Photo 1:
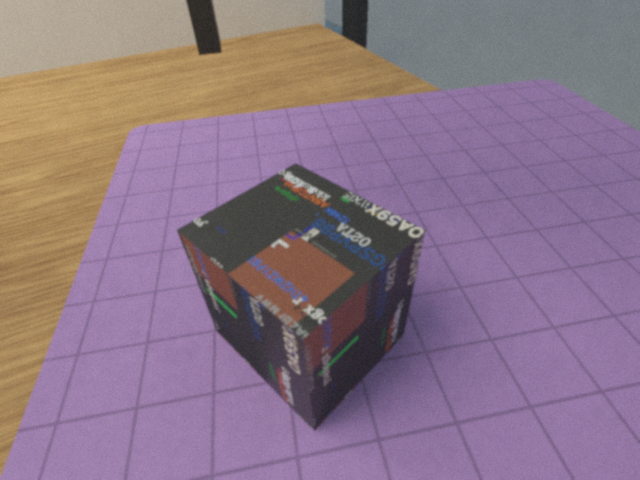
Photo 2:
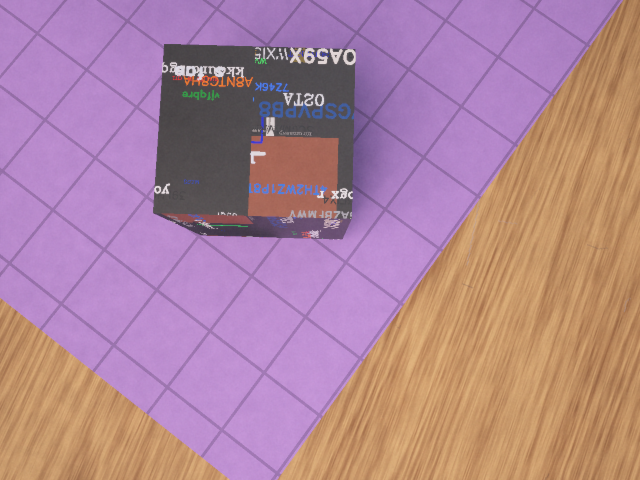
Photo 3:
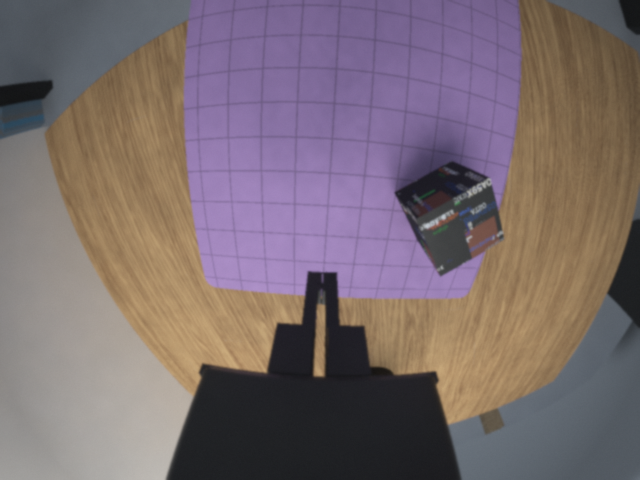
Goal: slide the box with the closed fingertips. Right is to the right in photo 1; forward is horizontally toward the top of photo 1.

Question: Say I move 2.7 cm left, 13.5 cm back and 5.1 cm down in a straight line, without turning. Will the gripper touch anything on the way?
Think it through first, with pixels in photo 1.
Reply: Path of the gripper's tip: (210, 48) to (90, 325)
Height above the table: 10.3 cm to 5.1 cm
Nothing is in the way.
Answer: No.
